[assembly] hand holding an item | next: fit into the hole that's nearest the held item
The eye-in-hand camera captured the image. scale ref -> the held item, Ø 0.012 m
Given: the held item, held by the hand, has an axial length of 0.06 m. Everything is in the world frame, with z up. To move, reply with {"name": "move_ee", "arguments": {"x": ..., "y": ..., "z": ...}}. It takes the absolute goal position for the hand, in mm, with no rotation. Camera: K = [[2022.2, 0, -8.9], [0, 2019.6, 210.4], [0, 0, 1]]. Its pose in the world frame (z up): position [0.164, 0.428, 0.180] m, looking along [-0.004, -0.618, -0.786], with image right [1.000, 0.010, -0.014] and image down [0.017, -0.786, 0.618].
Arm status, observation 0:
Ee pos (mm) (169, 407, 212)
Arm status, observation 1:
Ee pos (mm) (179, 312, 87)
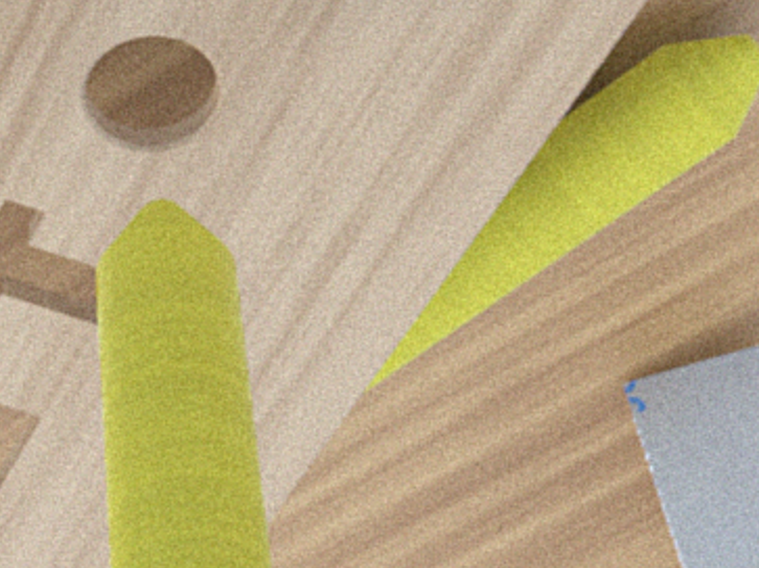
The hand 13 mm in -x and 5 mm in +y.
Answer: {"name": "move_ee", "arguments": {"x": 166, "y": 317, "z": 87}}
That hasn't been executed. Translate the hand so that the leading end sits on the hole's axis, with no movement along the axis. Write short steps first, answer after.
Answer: Now at (179, 312, 87)
Move by (0, 5, 0)
x: 179 + 0 = 179
y: 312 + 5 = 317
z: 87 + 0 = 87
So: {"name": "move_ee", "arguments": {"x": 179, "y": 317, "z": 87}}
